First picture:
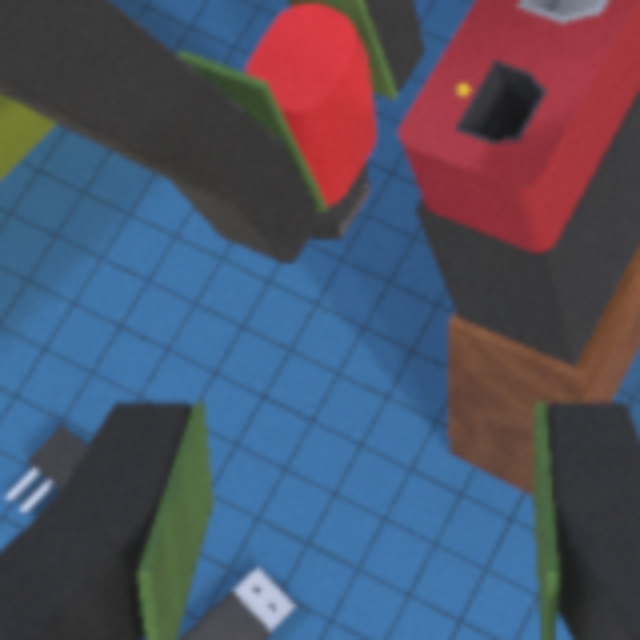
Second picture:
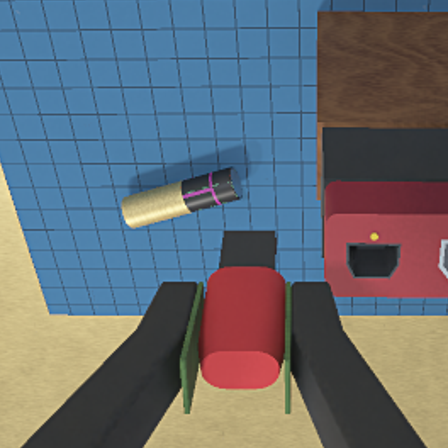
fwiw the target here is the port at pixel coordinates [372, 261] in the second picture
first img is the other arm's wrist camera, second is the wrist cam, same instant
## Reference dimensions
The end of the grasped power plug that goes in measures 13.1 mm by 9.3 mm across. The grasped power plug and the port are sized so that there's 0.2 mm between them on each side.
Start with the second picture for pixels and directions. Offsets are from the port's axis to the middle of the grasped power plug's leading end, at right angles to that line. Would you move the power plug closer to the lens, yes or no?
No
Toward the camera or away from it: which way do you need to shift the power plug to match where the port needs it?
Away
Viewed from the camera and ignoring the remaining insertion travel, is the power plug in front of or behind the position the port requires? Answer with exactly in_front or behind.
in_front
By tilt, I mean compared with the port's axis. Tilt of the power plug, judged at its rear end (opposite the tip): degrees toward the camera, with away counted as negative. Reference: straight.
-10°
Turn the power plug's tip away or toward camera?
away
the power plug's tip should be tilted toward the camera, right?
no
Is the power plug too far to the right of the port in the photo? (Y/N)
N
